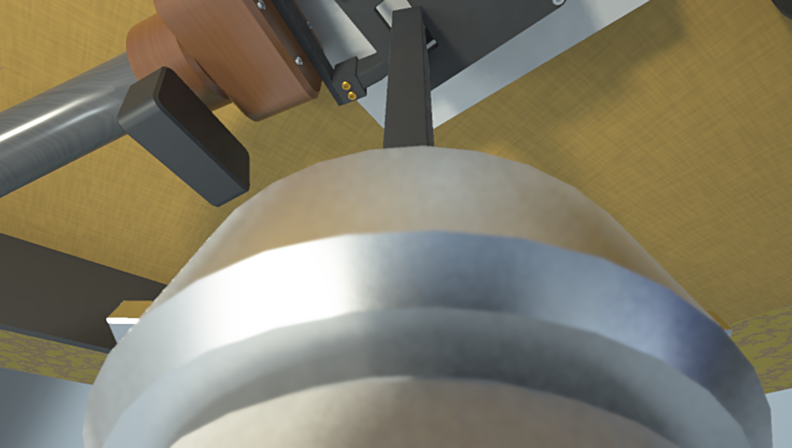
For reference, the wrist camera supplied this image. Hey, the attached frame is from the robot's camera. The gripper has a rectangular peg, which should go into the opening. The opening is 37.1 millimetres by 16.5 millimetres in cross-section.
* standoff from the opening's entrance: 0.2 mm
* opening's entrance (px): (407, 28)
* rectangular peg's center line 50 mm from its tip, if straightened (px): (412, 88)
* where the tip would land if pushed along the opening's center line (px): (411, 41)

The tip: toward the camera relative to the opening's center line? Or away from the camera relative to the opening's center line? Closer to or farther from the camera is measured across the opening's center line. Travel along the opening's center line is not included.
away
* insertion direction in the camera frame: [0.02, -0.75, 0.66]

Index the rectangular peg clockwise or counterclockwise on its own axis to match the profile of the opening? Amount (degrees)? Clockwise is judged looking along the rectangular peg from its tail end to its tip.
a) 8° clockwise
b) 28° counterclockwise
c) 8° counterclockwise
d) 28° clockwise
b
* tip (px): (411, 41)

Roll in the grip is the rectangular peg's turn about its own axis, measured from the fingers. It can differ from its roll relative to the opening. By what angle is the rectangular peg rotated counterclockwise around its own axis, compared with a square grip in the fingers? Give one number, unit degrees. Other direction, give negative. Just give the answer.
10
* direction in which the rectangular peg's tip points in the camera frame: [0.02, -0.75, 0.66]
